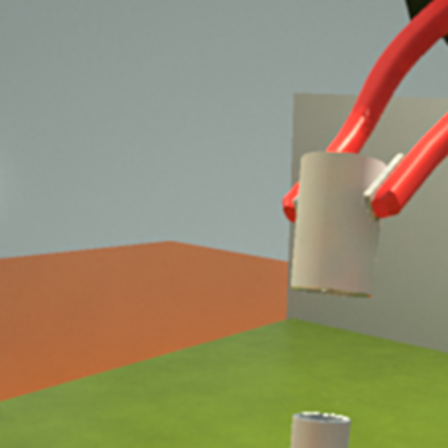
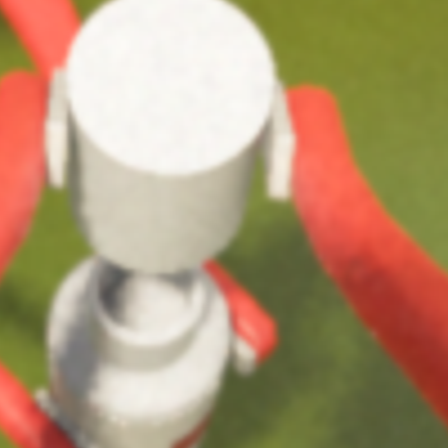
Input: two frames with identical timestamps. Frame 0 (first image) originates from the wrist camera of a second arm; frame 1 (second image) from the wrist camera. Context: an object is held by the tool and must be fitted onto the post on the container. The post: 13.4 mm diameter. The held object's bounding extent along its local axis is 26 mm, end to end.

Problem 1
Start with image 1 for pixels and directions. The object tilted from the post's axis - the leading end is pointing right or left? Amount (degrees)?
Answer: Left, 1°
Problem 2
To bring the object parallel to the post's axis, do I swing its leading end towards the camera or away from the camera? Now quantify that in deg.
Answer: 0°
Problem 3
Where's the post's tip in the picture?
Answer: (322, 417)
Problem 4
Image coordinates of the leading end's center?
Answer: (331, 293)
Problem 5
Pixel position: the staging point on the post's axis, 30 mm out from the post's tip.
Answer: (333, 280)
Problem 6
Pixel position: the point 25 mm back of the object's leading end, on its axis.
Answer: (343, 167)
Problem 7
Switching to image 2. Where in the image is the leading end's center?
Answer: (157, 189)
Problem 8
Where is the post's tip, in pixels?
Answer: (146, 287)
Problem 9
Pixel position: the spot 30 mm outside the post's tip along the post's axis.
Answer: (160, 182)
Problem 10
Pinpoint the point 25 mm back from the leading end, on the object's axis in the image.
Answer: (170, 81)
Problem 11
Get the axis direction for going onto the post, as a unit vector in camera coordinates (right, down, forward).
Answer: [-0.09, 0.47, 0.88]
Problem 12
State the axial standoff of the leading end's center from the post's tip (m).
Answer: 0.0273 m
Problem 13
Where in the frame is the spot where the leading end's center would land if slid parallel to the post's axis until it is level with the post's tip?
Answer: (145, 284)
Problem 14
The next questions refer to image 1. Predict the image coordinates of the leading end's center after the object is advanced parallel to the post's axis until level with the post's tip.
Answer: (321, 417)
